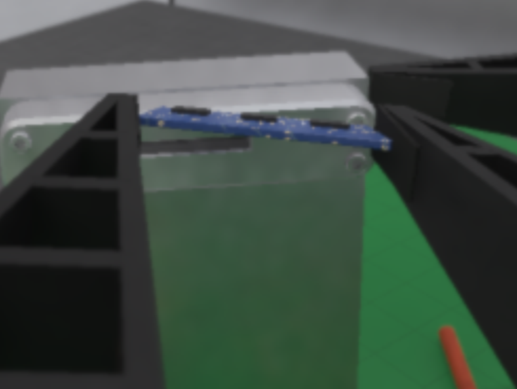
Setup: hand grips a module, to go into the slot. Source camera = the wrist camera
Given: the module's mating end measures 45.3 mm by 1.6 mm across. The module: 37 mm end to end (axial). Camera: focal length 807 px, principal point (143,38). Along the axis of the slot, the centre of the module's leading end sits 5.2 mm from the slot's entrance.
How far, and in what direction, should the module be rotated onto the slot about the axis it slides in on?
6 degrees counterclockwise
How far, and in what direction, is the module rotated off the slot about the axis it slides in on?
6 degrees clockwise
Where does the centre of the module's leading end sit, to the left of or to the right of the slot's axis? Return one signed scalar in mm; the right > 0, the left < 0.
27
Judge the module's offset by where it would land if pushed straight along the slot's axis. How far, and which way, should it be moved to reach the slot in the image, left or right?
27 mm left
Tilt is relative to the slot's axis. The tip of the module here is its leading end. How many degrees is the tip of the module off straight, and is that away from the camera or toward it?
21°, away from the camera
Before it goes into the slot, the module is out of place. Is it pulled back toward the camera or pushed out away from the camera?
Pulled back
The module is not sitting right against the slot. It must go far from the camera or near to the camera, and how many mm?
Far from the camera, by 2 mm.
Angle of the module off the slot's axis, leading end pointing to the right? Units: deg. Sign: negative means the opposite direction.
6
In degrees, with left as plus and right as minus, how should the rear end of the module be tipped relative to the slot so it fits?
-6°
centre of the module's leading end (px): (262,119)
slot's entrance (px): (149,148)
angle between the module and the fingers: 20°
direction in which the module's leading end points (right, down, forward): [0.16, 0.03, 0.99]
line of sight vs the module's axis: 4°
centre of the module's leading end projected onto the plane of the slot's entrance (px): (258,110)
